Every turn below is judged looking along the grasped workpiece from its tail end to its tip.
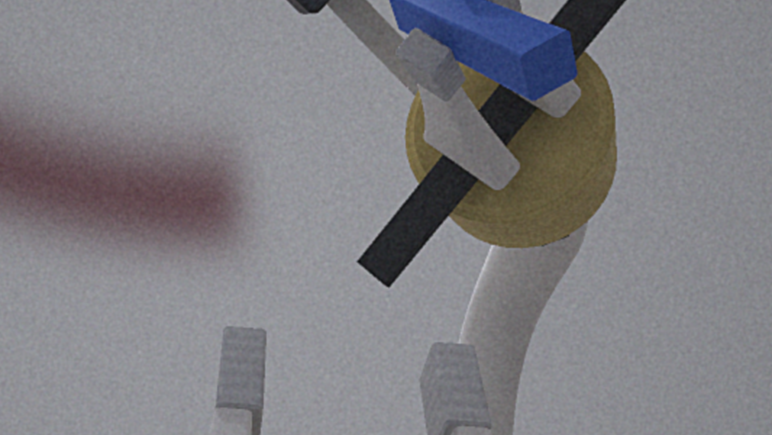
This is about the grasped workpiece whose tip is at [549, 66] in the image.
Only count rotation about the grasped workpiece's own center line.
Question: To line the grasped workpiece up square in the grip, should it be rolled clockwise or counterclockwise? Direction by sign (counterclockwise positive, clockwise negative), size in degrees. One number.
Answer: -24.2
